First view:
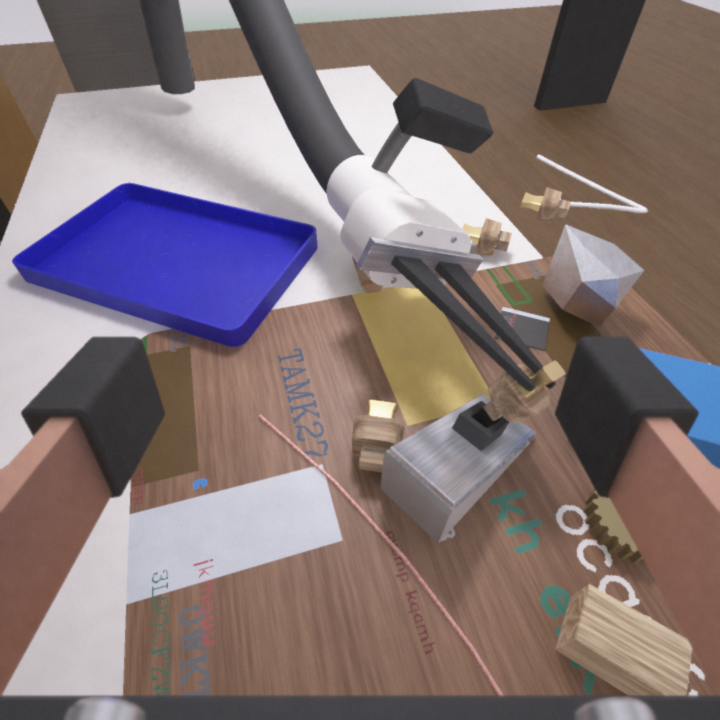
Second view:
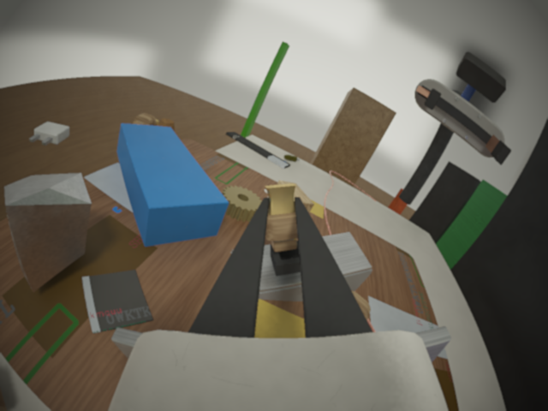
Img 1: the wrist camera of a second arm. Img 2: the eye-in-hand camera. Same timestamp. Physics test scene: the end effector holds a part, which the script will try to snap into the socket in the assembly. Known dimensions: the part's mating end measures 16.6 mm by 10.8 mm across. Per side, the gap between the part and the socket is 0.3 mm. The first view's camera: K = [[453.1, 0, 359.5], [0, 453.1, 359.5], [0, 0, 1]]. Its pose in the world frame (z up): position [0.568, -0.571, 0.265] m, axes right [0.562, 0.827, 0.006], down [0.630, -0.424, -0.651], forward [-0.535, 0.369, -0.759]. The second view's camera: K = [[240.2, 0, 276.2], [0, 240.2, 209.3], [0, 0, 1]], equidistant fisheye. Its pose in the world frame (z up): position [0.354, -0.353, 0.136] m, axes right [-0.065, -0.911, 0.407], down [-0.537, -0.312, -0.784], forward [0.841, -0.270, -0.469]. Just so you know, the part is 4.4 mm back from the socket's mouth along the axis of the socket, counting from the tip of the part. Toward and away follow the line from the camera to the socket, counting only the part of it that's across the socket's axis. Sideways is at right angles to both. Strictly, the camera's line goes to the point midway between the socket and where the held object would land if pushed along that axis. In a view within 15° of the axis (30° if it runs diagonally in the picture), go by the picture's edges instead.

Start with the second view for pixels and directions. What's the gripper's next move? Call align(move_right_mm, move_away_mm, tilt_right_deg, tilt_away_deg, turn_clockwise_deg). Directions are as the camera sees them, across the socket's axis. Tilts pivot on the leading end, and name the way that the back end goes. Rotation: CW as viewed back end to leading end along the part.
align(5.3, 0.5, 6, -21, -1)
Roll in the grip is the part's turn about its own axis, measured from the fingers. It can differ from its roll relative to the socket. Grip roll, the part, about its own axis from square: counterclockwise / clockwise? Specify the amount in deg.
counterclockwise, 13 degrees
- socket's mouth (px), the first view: (485,417)
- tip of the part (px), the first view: (494,410)
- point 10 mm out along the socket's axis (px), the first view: (492,404)
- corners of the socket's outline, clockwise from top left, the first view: (471,415), (484,407), (499,418), (486,427)
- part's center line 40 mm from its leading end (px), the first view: (546,376)
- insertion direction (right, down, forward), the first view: [-0.30, 0.81, 0.51]
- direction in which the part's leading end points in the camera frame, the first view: [-0.53, 0.55, 0.65]
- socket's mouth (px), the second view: (291,251)
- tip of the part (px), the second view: (284,247)
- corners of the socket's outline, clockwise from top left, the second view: (278,248), (300,244), (304,255), (281,259)
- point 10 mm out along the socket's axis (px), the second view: (291,242)
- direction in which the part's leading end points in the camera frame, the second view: [0.06, 0.96, 0.26]
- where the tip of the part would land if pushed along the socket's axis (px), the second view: (284,251)
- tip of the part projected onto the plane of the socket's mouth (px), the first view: (490,415)
